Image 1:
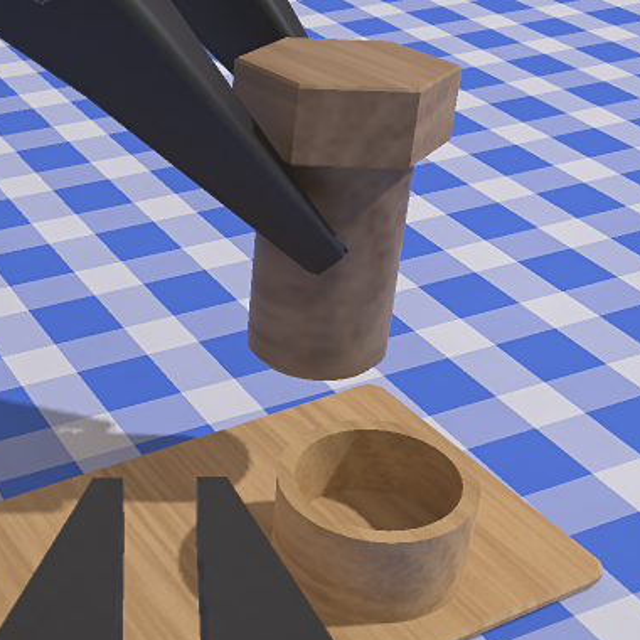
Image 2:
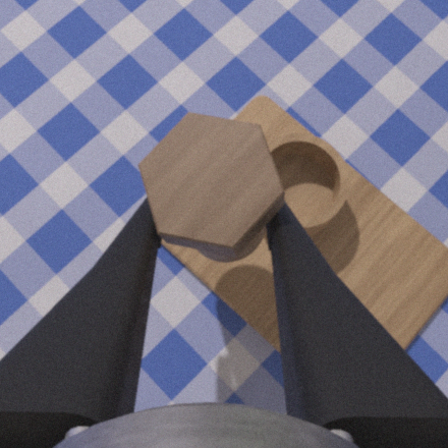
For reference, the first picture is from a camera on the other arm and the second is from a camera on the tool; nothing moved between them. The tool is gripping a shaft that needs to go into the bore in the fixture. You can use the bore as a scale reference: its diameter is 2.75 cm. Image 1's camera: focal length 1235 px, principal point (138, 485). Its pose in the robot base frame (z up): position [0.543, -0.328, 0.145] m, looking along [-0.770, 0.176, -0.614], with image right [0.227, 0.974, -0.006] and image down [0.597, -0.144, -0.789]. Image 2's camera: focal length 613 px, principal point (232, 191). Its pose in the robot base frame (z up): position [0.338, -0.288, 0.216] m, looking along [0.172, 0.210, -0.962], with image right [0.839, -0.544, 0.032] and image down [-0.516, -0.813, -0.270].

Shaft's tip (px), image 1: (314, 353)
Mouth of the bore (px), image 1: (378, 477)
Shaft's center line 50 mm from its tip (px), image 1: (347, 70)
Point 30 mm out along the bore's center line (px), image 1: (400, 318)
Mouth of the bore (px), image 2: (300, 179)
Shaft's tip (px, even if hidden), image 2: (226, 224)
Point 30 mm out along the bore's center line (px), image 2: (314, 149)
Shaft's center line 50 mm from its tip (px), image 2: (210, 179)
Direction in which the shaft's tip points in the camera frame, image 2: [0.07, 0.27, 0.96]
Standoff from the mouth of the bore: 6.0 mm
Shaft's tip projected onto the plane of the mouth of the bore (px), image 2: (226, 228)
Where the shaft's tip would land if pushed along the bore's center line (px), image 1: (312, 381)

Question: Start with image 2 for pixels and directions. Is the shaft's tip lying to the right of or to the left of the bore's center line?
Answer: Left

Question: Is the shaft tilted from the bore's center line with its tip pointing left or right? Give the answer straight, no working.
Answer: Right

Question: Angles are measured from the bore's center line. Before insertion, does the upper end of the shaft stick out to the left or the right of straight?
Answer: left

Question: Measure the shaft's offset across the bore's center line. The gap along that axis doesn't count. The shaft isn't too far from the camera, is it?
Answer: No, it isn't.

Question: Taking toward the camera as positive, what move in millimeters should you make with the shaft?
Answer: -23.8 mm

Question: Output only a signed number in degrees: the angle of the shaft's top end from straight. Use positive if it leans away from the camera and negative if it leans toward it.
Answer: -2
